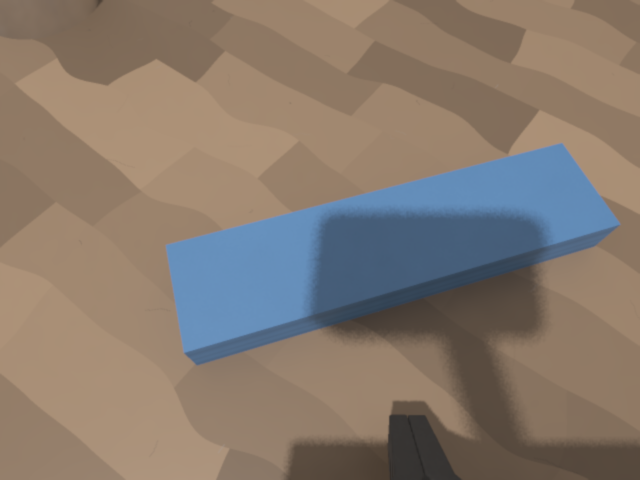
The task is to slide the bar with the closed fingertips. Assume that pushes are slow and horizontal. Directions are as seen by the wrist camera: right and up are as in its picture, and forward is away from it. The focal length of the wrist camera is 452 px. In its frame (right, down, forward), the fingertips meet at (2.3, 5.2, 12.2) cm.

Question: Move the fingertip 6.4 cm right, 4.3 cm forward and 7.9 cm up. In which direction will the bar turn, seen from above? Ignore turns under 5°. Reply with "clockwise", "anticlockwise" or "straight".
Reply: anticlockwise

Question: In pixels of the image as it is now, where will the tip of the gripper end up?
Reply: (560, 164)

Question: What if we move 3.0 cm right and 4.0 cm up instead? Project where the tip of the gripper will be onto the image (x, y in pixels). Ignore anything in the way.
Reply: (518, 284)
